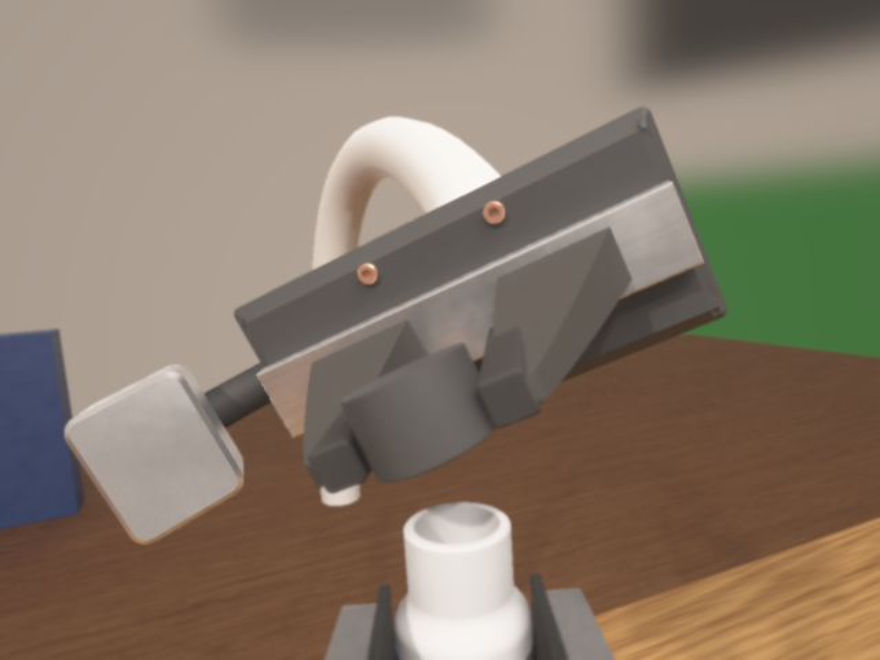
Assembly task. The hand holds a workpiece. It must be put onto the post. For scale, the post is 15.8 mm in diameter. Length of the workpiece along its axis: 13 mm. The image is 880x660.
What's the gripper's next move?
Swing the workpiece's back end 21° right and 5° to the near side, pivoting on its lower end. Move the workpiece 1.9 mm right and 1.1 mm to the near side. Then guide it straight on.

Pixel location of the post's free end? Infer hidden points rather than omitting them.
[456, 523]

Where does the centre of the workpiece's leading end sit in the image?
[439, 449]

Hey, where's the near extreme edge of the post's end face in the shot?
[459, 549]

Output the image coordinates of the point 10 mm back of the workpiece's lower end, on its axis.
[410, 388]

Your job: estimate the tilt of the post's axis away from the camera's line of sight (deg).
65

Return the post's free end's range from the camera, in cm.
9.4 cm

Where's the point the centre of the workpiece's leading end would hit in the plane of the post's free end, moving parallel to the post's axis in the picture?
[443, 521]

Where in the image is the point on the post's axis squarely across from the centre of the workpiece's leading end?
[452, 450]

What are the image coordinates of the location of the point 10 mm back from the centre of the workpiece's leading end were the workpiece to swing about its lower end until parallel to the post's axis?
[434, 383]

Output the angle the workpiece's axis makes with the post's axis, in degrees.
22
